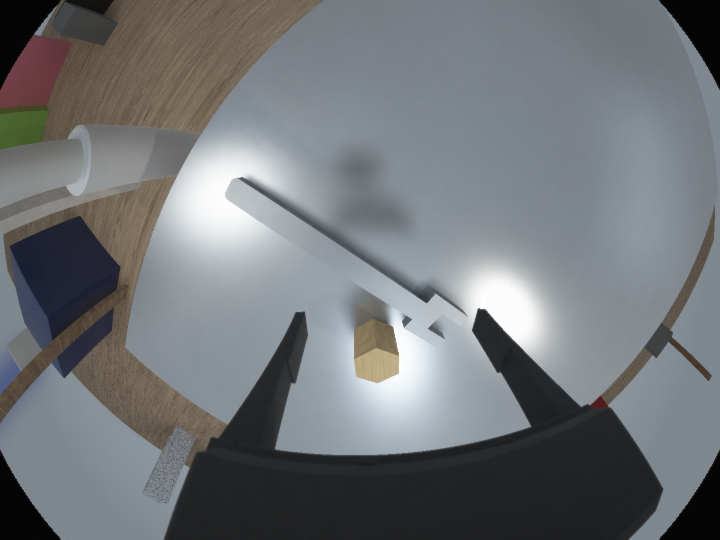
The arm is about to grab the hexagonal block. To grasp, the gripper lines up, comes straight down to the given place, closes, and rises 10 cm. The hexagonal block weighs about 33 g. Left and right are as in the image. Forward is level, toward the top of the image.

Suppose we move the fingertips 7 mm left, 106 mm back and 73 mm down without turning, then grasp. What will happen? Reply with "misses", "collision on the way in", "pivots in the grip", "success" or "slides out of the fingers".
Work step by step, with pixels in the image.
Open fingertips: (324, 368) and (414, 367)
Their height above the table: 23 mm
Way in: clear.
The fingers overlap it by 20 mm from their tips.
They meet a corner or a slope.
That's too steep for friction to hold.
Answer: slides out of the fingers
